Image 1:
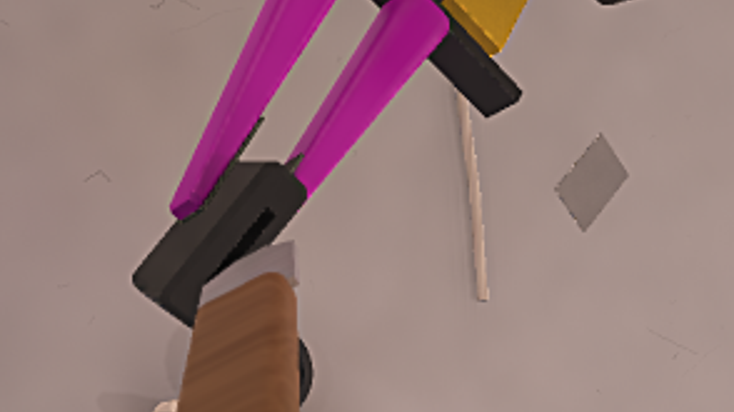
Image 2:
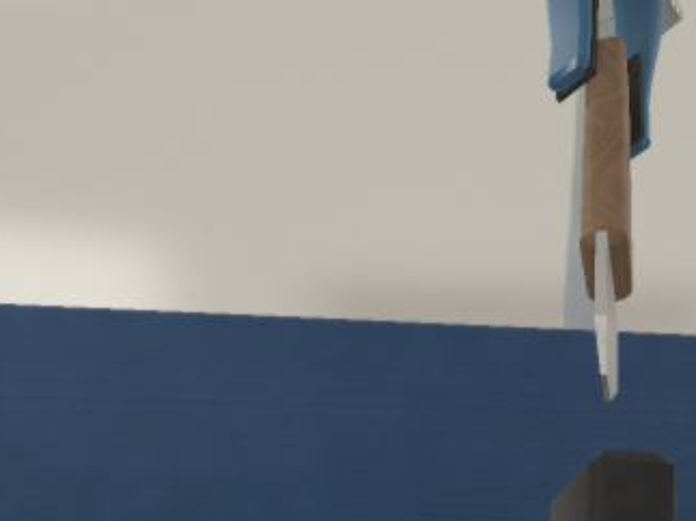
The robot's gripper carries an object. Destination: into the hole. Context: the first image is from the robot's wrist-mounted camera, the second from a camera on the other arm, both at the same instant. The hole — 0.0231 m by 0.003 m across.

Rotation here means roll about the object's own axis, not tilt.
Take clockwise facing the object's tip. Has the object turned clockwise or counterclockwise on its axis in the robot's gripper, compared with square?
clockwise

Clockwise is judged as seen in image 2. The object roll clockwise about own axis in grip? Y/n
yes

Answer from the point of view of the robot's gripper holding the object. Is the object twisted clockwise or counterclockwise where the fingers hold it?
counterclockwise

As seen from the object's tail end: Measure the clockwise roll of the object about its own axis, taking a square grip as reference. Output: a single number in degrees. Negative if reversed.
-28
